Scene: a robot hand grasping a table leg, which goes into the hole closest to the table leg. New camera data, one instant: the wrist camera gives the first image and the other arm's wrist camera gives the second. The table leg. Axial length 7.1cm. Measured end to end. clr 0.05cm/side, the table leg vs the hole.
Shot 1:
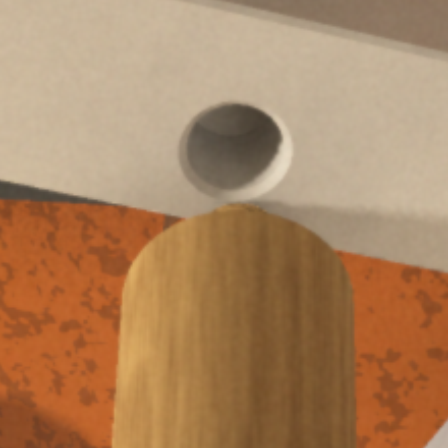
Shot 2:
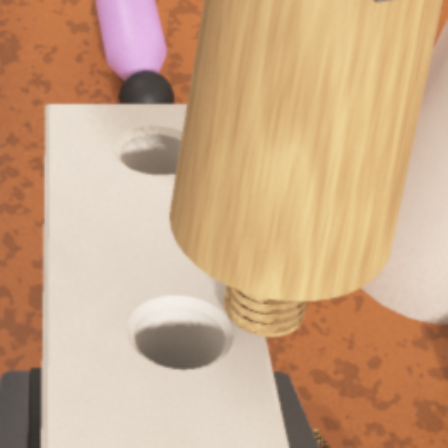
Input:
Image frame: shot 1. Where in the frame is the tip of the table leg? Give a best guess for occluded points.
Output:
(238, 236)

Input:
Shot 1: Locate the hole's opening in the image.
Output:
(235, 152)

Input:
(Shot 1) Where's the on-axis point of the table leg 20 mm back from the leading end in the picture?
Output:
(236, 344)

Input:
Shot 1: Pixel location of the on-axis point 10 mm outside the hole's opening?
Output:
(237, 200)

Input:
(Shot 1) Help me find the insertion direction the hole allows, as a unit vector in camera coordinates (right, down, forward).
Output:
[0.03, -0.65, 0.76]

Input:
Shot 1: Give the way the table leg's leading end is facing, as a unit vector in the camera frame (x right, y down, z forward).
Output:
[0.07, -0.66, 0.75]

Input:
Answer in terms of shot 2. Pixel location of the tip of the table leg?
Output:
(263, 309)

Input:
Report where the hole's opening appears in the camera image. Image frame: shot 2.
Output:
(180, 331)

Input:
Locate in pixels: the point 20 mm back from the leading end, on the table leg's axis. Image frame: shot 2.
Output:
(287, 179)

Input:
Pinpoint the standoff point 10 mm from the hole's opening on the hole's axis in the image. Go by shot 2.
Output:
(185, 267)

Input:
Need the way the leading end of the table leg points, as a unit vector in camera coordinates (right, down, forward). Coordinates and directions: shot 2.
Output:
[-0.02, 0.79, 0.61]

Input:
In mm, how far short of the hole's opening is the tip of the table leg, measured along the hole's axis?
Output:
1 mm

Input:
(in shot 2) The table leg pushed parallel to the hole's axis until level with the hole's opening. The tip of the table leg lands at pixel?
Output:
(263, 312)

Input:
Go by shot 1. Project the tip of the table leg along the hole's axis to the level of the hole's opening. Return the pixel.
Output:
(238, 234)

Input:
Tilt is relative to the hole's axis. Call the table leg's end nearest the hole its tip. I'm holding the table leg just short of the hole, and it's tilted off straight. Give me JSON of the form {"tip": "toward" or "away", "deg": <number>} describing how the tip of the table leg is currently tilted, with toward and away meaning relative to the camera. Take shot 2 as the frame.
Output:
{"tip": "away", "deg": 2}

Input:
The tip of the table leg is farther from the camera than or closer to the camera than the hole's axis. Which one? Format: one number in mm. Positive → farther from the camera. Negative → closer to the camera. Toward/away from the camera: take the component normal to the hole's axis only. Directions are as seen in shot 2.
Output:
+5

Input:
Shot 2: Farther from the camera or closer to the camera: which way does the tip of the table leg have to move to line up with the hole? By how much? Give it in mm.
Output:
5 mm closer

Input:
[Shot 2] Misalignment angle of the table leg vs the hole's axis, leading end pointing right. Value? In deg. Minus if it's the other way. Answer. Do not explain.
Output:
-1

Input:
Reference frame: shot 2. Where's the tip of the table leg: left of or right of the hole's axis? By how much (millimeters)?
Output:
10 mm right

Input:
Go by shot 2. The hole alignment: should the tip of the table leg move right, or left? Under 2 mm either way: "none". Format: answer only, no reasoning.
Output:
Left

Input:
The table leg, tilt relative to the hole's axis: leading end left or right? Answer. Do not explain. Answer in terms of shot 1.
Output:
Right

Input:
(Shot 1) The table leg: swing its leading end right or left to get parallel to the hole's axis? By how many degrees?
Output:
2 degrees left

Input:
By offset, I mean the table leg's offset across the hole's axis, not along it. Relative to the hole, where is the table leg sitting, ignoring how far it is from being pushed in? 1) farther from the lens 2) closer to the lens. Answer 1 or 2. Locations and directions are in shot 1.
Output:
1
